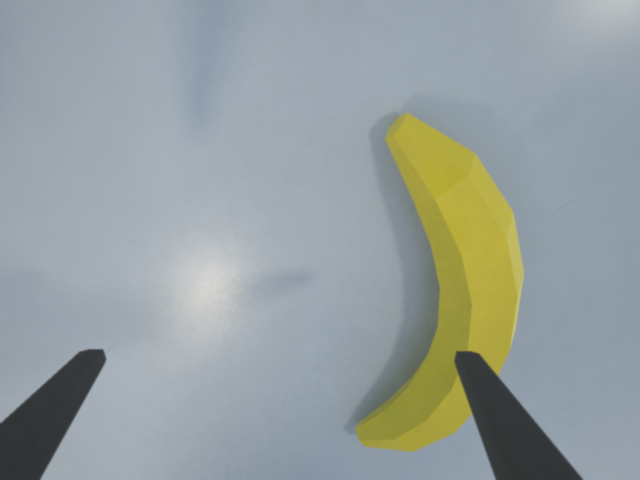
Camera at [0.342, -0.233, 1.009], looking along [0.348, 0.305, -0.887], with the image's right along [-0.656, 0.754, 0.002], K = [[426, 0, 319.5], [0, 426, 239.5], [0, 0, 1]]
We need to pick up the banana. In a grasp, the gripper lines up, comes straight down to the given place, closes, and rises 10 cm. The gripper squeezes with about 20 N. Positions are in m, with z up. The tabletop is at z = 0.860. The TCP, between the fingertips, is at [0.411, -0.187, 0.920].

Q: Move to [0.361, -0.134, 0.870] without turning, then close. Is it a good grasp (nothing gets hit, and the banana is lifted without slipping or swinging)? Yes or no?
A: Yes

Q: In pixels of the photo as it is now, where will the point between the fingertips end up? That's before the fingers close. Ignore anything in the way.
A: [484, 258]

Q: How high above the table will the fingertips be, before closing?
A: 0.010 m

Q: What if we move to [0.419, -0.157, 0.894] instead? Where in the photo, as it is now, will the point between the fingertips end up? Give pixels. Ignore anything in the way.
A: [336, 360]

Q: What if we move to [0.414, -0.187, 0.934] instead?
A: [266, 405]

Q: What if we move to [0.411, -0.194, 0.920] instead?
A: [260, 342]

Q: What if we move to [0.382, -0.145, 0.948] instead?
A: [500, 466]

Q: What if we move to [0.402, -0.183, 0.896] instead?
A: [314, 294]

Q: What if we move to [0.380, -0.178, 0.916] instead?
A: [382, 294]
